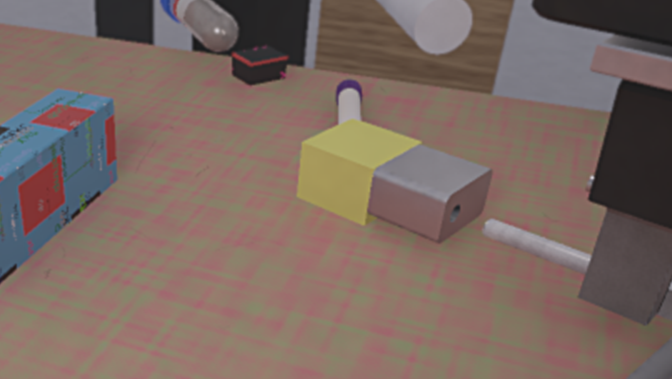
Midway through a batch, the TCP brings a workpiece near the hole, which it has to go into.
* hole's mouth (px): [455, 213]
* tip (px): [485, 226]
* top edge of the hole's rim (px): [459, 204]
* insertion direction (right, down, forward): [-0.69, -0.41, 0.60]
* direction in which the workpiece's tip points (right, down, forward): [-0.69, -0.40, 0.60]
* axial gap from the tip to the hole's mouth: 11.2 mm
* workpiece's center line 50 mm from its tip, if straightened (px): [638, 286]
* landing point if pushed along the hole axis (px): [456, 215]

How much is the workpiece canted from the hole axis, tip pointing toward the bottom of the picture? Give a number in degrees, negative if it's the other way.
1
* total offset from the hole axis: 1.6 mm
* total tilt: 1°
